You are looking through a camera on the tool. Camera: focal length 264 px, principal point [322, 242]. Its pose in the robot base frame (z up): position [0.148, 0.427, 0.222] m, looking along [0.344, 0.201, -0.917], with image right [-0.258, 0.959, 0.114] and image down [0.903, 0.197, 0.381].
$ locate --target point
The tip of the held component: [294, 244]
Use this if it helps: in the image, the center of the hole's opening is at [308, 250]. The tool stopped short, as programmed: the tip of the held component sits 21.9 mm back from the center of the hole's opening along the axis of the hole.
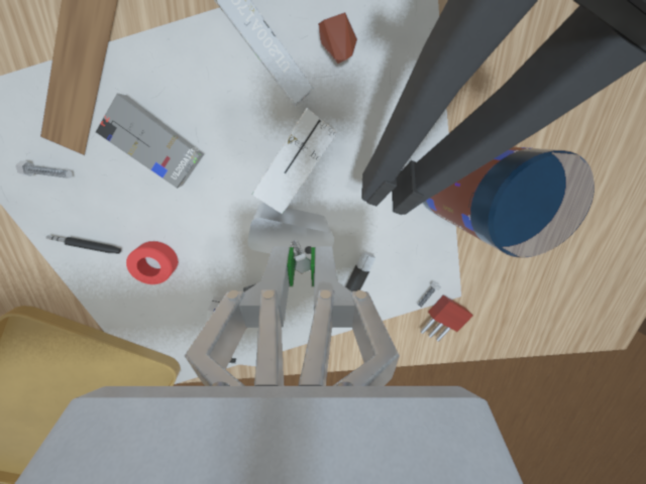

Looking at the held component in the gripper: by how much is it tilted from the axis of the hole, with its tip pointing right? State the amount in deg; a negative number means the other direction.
-8
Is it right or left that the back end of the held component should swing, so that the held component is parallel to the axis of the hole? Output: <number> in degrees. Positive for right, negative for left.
-8
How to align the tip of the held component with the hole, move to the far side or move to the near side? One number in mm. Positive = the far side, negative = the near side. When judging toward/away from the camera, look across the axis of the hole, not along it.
15
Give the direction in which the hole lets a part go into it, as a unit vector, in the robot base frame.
[0.00, 0.00, -1.00]
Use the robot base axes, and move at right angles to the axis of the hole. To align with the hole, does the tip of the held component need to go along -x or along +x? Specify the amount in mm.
+x, 11 mm
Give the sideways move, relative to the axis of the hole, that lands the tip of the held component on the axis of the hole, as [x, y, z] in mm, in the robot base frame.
[11.2, 13.5, 0.0]
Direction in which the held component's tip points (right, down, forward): [-0.26, -0.38, 0.89]
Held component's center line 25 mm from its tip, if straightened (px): [295, 262]
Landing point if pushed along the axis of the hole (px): [294, 232]
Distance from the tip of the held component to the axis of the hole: 17 mm
